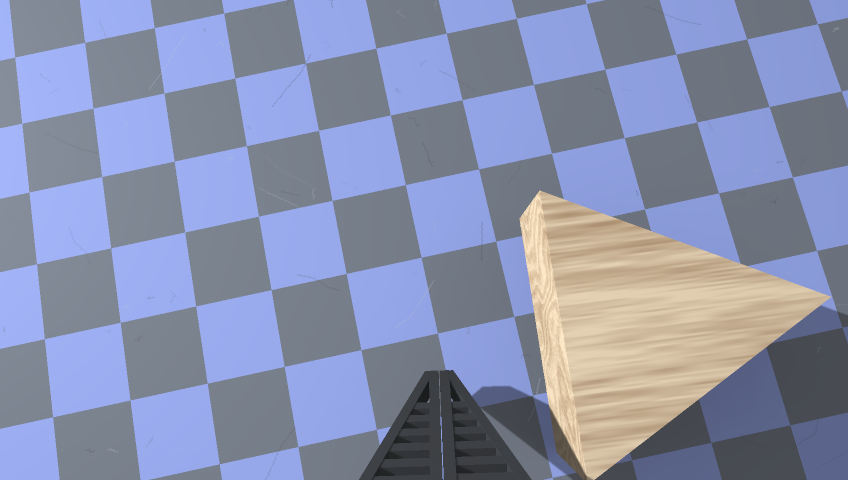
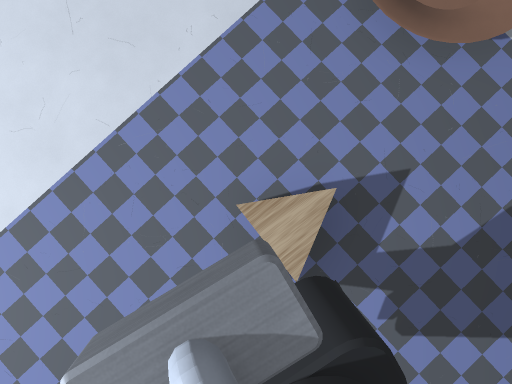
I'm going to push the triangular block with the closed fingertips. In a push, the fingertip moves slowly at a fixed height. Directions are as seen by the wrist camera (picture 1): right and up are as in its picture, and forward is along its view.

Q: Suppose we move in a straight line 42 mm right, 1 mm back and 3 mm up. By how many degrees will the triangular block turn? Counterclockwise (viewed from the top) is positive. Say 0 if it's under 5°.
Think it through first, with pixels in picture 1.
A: The push goes from (439, 378) to (600, 367).
In picture 1, it goes mostly right.
The center of mass is at (627, 321). Projected to the push's height, it's at (616, 322).
The push's line passes below the center of mass.
Pushing right, below the center of mass, turns it counterclockwise.
Answer: 33
